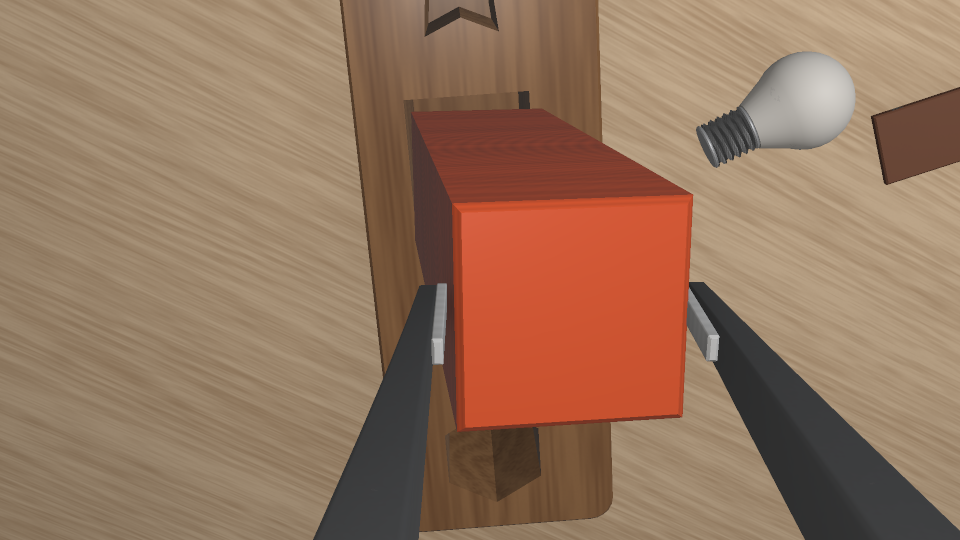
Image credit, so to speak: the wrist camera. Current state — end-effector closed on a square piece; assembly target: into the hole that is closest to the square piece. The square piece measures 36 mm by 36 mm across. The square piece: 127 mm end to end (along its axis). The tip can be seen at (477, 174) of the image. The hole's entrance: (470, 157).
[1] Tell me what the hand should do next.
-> Swing the square piece's rear end 5.1° left and 3.2° toward the bottom of the picture, pivoting on its tip. Roll it 3.5° counterclockwise, as seen from its rear end. Shift the square piece 1.4 mm left and 1.0 mm toward the top of the picture. Then slide it straight in.
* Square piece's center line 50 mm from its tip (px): (502, 211)
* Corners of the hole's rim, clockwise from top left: (403, 100), (529, 90), (535, 212), (415, 221)
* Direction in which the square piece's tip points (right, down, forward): [-0.12, -0.26, 0.96]
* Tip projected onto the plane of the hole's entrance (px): (475, 160)
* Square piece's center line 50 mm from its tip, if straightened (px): (483, 223)
